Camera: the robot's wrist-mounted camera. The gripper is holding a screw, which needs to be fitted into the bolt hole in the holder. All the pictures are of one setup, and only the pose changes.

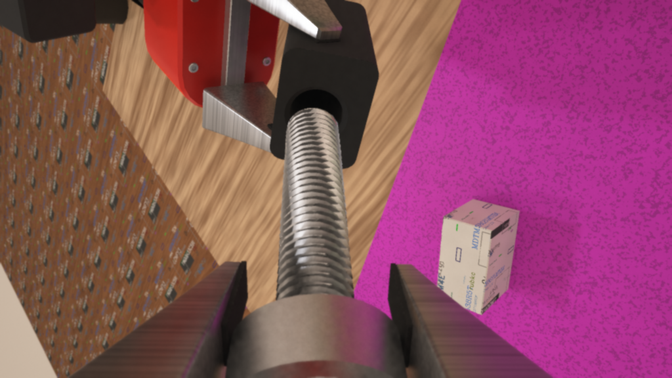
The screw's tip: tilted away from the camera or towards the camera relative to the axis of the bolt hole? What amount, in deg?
towards, 0.8°
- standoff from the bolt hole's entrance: 6.3 mm

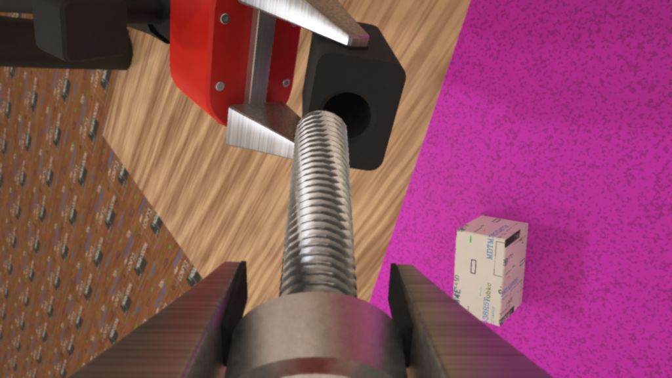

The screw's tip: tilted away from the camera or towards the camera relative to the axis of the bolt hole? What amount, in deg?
towards, 6.2°
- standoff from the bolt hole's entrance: 15.9 mm

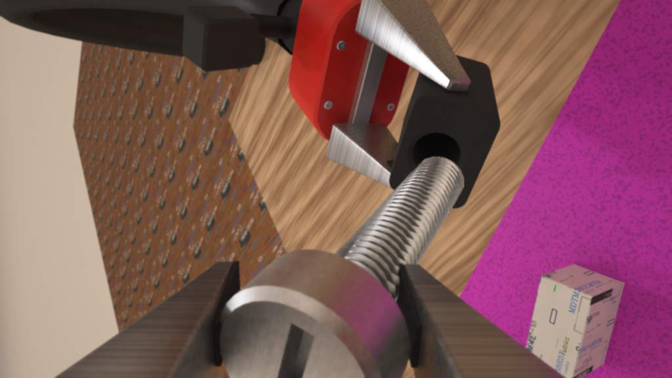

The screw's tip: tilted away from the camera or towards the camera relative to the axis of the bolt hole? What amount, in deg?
away, 7.4°
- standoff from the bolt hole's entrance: 23.1 mm
